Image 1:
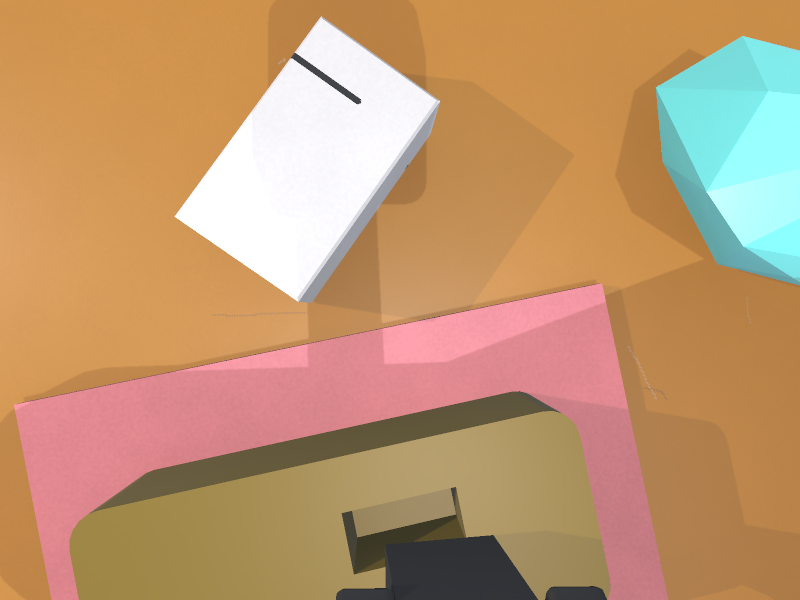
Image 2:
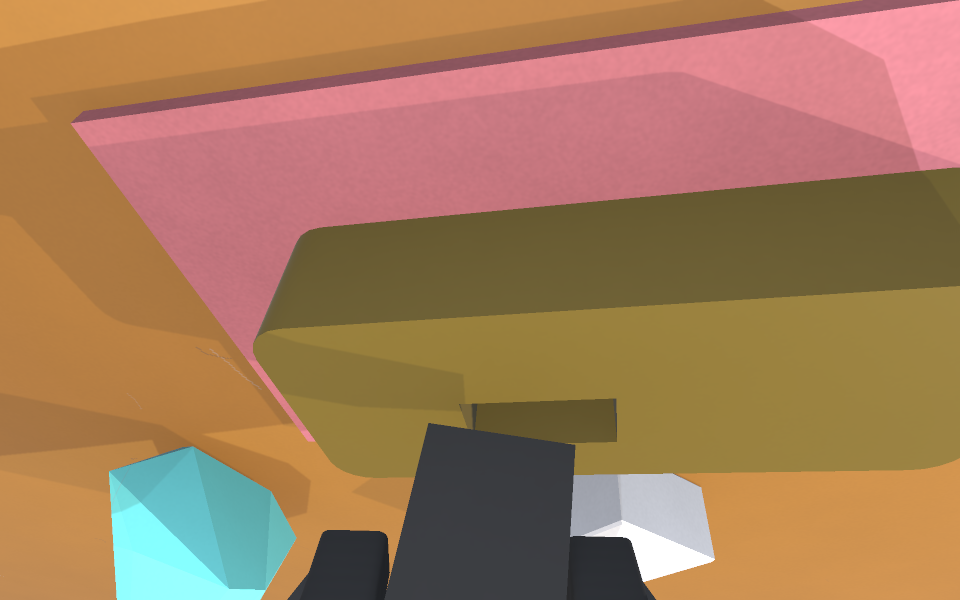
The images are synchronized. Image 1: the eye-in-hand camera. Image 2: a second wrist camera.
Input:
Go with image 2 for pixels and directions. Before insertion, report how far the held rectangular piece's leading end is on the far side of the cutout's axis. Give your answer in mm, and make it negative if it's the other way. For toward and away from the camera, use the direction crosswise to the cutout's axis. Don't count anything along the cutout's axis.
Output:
-3.3
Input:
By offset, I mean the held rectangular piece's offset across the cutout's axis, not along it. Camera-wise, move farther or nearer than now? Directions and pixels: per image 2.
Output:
Farther
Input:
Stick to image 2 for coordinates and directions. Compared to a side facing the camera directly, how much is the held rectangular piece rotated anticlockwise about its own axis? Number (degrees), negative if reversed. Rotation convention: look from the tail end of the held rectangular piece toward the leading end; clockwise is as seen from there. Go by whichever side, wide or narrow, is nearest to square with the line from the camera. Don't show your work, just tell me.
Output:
2
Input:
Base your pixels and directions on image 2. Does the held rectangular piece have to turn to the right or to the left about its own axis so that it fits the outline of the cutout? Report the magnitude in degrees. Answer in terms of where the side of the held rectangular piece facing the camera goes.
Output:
11 deg left
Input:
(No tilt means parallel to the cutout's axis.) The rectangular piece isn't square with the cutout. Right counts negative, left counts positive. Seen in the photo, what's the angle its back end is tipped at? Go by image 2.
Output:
5°
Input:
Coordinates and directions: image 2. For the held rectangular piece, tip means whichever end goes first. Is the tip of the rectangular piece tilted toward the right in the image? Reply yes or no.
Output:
yes
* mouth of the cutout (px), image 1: (405, 530)
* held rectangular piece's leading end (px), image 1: (440, 565)
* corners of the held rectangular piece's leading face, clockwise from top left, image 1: (385, 544), (493, 535), (494, 586), (385, 597)
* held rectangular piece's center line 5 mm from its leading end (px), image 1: (447, 583)
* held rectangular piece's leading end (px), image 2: (499, 450)
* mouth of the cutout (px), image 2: (540, 423)
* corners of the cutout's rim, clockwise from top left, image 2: (458, 404), (616, 398), (617, 442), (473, 445)
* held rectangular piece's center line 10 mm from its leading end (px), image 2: (488, 523)
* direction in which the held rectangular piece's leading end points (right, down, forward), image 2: [0.16, -0.74, 0.66]
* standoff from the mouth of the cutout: 6.4 mm
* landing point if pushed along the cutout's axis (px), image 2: (502, 409)
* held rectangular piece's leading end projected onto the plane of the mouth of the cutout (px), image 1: (435, 545)
